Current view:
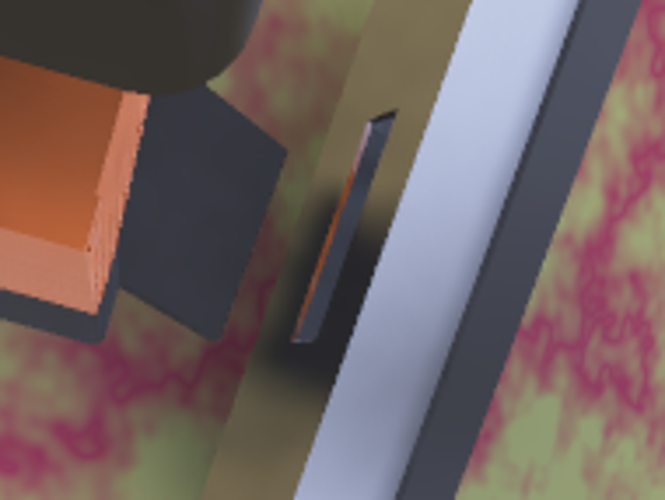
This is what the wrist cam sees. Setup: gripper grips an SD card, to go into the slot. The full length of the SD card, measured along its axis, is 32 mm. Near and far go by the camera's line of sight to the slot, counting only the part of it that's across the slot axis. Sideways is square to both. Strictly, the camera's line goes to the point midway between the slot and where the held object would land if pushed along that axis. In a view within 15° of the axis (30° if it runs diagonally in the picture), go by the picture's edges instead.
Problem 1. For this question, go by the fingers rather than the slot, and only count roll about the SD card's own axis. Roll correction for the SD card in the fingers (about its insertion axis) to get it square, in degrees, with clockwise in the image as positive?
-9°
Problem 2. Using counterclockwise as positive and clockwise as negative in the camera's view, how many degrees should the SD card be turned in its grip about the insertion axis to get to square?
+9°
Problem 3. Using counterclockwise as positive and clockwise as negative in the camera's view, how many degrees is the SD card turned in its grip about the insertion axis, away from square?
-9°
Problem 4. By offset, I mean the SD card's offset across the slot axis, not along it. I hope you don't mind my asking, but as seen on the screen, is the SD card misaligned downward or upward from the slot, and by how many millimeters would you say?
Downward, 8 mm
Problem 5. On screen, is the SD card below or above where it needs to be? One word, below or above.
below
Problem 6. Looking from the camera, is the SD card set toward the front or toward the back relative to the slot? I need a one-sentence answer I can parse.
It is set toward the back.
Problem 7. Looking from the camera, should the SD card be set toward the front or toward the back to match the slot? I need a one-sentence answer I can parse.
It should be set toward the front.
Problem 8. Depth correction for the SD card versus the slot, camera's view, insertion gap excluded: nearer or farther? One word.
nearer
